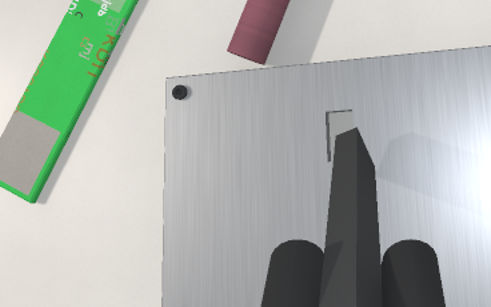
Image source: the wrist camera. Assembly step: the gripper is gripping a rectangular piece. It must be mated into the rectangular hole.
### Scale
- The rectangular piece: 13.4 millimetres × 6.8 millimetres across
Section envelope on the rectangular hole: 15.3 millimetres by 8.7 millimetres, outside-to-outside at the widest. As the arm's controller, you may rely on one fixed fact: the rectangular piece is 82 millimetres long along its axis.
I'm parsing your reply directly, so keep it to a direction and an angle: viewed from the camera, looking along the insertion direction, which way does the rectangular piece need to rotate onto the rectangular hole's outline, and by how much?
clockwise 17°

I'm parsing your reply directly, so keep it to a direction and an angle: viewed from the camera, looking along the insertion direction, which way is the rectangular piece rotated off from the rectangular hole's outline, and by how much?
counterclockwise 17°

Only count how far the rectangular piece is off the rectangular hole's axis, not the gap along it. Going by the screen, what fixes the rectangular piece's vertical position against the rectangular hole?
Bring it higher

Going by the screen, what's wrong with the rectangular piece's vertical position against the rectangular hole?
It's low

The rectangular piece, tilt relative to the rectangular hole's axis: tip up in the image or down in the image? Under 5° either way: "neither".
up

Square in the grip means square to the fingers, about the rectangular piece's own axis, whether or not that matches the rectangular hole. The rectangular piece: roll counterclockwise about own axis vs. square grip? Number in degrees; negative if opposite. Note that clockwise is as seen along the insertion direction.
+24

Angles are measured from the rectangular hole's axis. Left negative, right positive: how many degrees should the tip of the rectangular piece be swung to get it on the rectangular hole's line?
10°

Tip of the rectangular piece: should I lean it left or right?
Right.

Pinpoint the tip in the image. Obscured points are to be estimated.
(355, 150)

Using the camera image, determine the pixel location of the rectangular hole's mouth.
(340, 135)

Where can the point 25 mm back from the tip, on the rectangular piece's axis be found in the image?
(355, 189)

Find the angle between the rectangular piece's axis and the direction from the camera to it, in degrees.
23

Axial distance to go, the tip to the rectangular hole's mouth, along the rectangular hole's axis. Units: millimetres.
Unclear from nearly end-on: roughly 0 to 14 mm. A side view would help.

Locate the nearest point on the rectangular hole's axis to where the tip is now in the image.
(334, 134)

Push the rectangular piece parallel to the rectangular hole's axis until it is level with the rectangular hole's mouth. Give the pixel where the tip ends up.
(360, 151)

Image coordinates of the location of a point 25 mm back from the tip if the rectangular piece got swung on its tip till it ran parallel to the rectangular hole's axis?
(335, 146)
